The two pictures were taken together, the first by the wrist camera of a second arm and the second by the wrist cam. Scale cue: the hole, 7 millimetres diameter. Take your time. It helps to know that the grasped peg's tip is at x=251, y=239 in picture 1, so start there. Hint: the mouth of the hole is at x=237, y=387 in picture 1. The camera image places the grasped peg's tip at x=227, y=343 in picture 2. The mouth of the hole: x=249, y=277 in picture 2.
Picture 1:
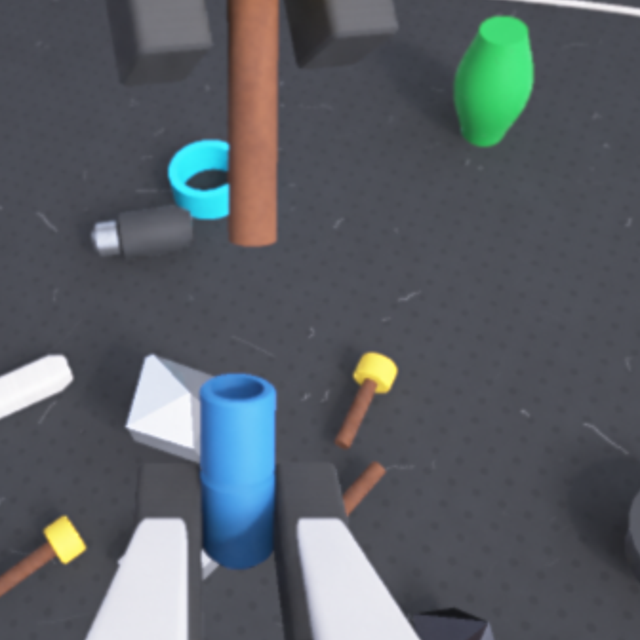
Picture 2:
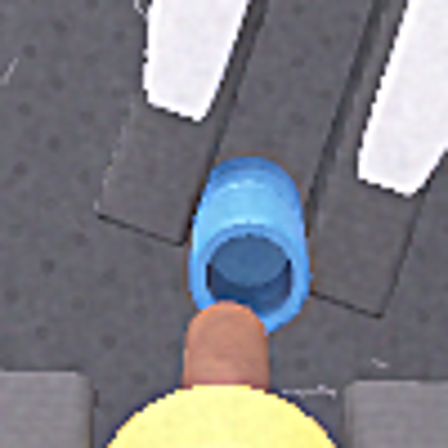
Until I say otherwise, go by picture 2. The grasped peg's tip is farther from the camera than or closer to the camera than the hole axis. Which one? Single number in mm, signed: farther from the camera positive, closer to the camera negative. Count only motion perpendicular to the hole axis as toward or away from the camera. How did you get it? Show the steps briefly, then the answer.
Picture 2: tip at x=227, y=343, hole at x=249, y=277
Picture 1: tip at x=251, y=239, hole at x=237, y=387
Let g be the gap along the axis, d the offset away from picture 2's camera, and s the offset to the right in picture 2
s ≈ -1.7 mm
In picture 2 it looks 4.5 mm out along the axis: 0.27 g + 0.96 d + 0.02 s = 4.5
In picture 1 it looks 17.7 mm out along the axis: 0.91 g + 0.38 d - 0.16 s = 17.7
Solving: g = 19.5 mm, d = -0.8 mm
Final answer: -0.8
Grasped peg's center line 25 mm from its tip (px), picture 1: x=252, y=28
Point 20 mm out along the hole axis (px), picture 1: x=236, y=235
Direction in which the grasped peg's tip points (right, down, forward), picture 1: [0.02, 0.97, 0.23]
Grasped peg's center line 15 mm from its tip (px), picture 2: x=225, y=419
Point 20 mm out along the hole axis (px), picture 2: x=251, y=357
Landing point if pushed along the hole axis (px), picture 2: x=228, y=266
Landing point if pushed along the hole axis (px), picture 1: x=251, y=388
